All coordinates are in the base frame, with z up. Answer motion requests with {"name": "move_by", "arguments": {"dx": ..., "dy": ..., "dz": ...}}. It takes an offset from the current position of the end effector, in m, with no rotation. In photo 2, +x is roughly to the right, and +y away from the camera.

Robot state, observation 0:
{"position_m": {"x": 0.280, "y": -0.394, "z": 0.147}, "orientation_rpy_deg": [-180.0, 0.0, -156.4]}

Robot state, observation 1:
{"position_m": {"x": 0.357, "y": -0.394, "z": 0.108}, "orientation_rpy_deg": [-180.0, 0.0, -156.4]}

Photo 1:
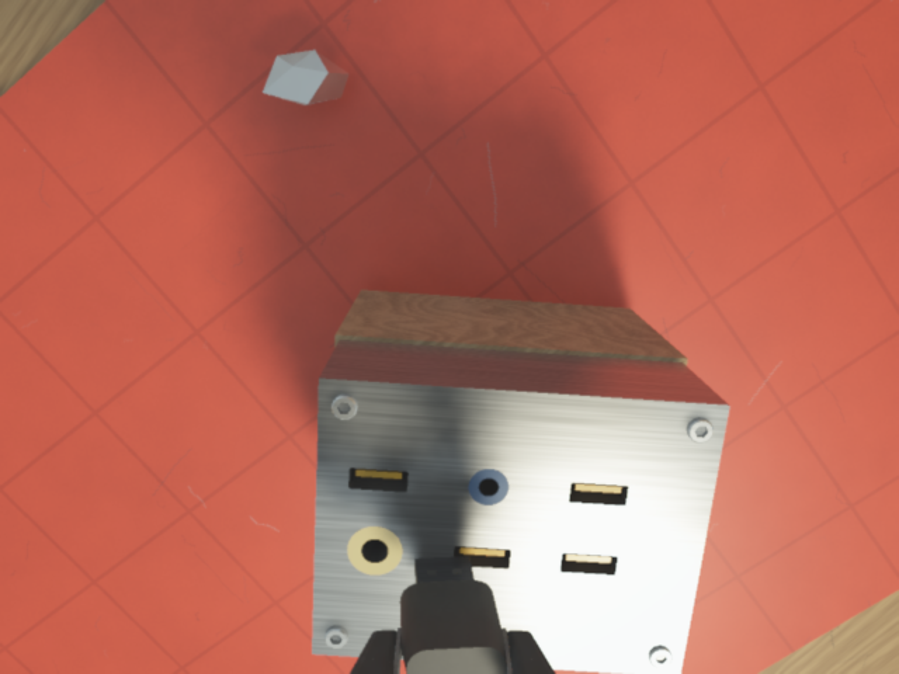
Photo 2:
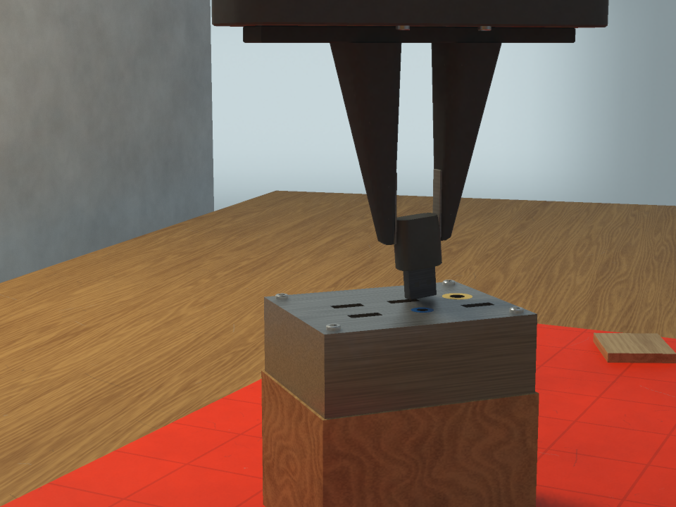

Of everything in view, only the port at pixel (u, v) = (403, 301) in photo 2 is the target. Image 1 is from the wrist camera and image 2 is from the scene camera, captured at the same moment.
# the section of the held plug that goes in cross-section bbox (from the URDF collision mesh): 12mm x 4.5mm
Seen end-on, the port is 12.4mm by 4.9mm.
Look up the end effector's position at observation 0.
{"x": 0.280, "y": -0.394, "z": 0.147}
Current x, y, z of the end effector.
{"x": 0.357, "y": -0.394, "z": 0.108}
